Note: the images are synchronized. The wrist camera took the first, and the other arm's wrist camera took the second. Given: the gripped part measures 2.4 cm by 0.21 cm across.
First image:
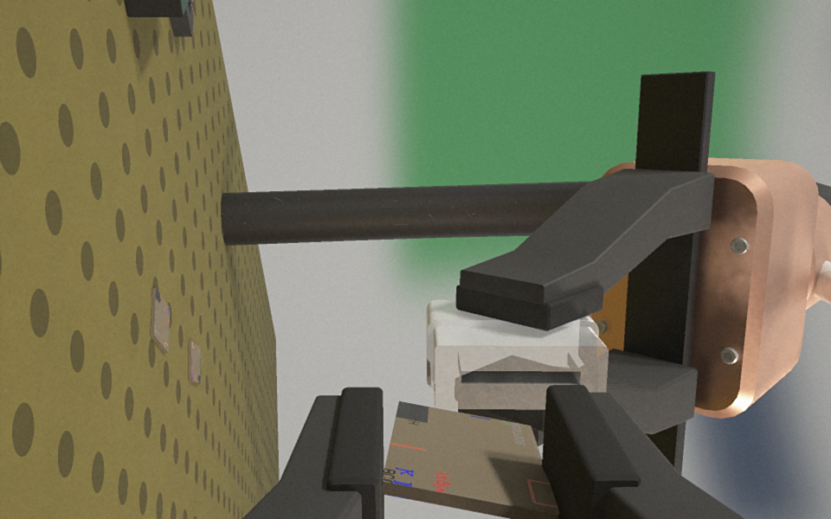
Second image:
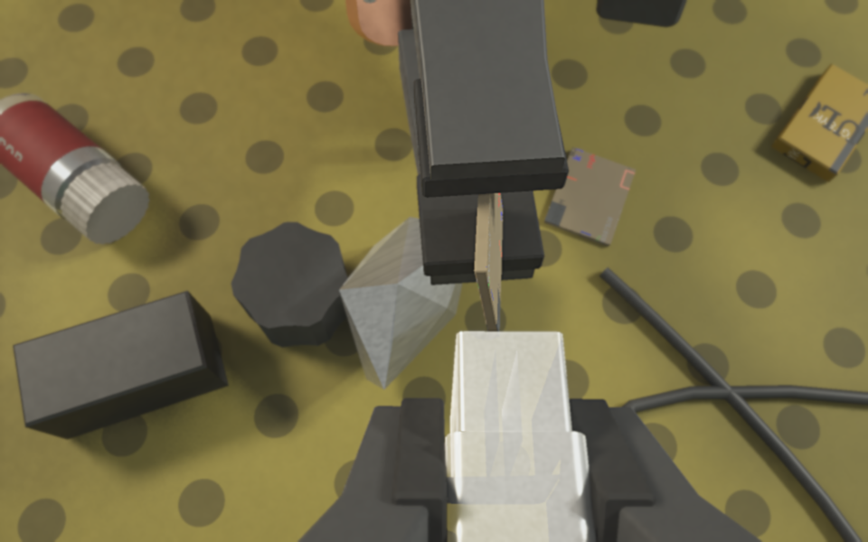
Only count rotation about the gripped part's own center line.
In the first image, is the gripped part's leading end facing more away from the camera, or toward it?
Away
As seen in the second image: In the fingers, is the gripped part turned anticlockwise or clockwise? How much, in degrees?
Anticlockwise, 10 degrees
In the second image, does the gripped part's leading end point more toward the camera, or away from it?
Toward
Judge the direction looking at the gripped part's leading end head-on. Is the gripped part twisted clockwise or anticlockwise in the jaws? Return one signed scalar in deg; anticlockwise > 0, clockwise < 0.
10
